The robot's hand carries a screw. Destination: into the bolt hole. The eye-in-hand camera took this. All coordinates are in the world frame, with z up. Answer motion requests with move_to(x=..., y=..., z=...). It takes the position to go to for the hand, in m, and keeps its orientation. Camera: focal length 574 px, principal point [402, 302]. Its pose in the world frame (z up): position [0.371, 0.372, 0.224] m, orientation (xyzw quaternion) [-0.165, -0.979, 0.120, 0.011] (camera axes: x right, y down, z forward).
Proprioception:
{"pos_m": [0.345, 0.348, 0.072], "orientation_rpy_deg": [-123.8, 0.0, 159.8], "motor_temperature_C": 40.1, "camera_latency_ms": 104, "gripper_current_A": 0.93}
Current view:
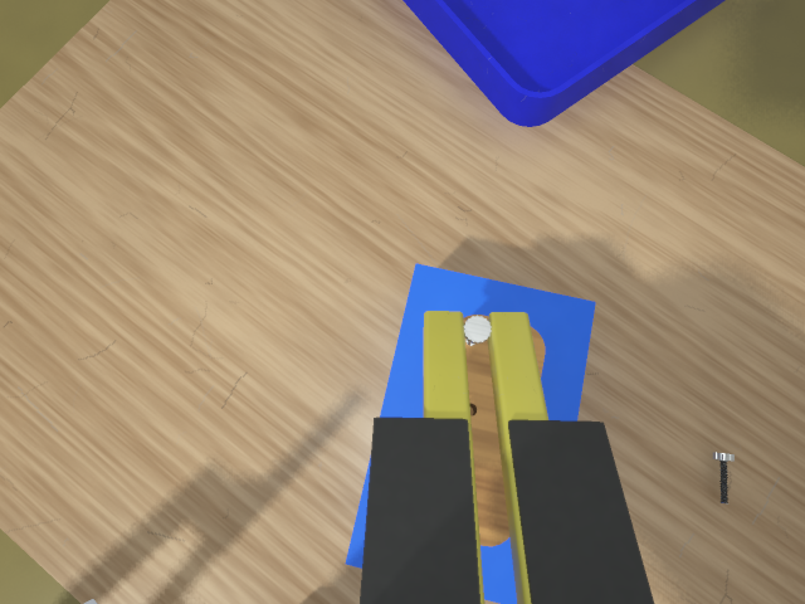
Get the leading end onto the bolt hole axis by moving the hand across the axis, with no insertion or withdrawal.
move_to(x=0.351, y=0.366, z=0.072)

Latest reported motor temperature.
40.1 C

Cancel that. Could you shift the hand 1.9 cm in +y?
move_to(x=0.345, y=0.367, z=0.072)
